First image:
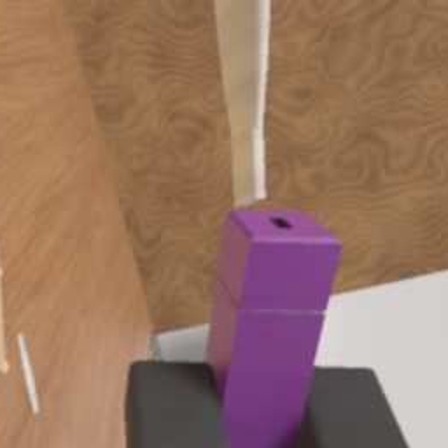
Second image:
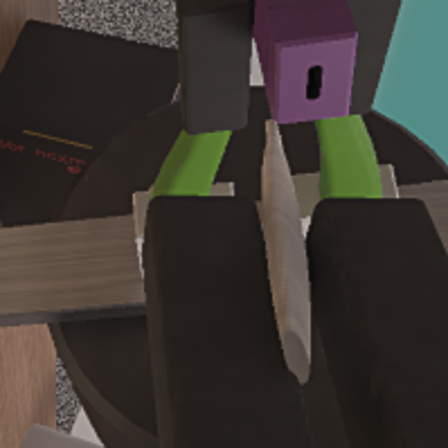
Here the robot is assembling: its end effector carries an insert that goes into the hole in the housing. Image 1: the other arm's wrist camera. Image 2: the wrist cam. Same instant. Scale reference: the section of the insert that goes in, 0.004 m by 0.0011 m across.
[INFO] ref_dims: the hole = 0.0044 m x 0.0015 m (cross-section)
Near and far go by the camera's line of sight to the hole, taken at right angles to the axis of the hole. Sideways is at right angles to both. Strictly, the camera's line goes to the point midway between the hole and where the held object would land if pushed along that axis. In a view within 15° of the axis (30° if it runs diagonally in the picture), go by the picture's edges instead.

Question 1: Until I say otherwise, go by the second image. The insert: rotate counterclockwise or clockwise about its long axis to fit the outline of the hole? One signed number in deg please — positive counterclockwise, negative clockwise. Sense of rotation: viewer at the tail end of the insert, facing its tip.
-12

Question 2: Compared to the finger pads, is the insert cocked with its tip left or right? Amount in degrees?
10° right

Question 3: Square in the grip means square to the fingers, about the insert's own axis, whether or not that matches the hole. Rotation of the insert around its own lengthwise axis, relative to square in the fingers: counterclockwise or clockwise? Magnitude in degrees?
21° counterclockwise

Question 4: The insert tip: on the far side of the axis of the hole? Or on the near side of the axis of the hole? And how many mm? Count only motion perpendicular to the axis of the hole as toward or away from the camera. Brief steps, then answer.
The second image: tip at [274, 136], hole at [314, 83]
The first image: tip at [249, 203], hole at [280, 222]
Let g be the gap along the axis, d the offset away from the second image's camera, and s the offset to the right in the second image
s ≈ -5.0 mm
In the second image it looks 4.0 mm out along the axis: 0.64 g + 0.77 d + 0.03 s = 4.0
In the first image it looks 1.3 mm out along the axis: 0.98 g - 0.19 d + 0.11 s = 1.3
Solving: g = 2.5 mm, d = 3.3 mm
Answer: 3.3 mm to the far side

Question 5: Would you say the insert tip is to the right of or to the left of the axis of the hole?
left

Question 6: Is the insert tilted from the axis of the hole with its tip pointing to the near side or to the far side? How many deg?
23° to the far side

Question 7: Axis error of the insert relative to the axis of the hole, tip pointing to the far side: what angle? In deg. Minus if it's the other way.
23

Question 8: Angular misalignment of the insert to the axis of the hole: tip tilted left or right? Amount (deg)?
1° right
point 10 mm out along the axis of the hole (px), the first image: [303, 101]
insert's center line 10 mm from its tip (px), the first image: [244, 77]
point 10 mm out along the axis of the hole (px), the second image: [332, 148]
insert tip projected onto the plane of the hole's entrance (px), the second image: [270, 121]
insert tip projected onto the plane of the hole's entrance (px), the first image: [244, 233]
